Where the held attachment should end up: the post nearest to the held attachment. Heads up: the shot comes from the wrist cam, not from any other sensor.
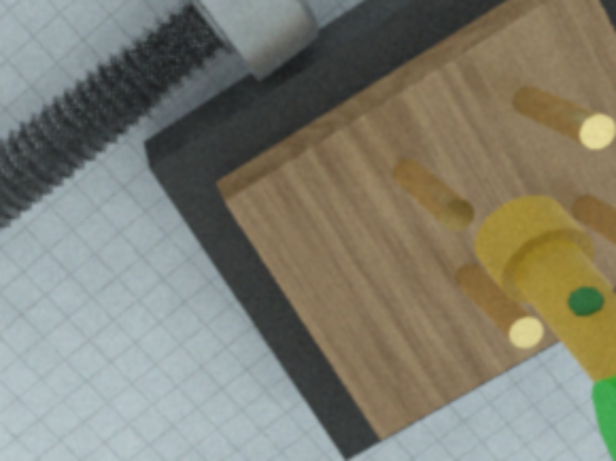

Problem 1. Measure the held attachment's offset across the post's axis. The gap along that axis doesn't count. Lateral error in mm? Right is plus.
6.8 mm

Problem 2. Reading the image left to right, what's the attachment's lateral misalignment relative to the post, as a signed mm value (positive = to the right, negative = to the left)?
+6.8 mm

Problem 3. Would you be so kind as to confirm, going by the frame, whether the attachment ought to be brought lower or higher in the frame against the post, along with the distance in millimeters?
Lower, 0.7 mm

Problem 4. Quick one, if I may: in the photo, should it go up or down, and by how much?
Down, 0.7 mm

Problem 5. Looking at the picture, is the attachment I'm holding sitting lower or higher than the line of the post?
higher

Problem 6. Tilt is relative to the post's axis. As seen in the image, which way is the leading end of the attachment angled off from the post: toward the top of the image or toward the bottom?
top

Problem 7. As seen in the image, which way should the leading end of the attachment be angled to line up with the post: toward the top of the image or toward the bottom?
bottom

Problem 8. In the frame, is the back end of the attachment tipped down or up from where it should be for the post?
down

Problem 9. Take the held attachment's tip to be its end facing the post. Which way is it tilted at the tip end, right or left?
left

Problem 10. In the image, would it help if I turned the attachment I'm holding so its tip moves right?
Yes

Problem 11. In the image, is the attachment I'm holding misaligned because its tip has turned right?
No
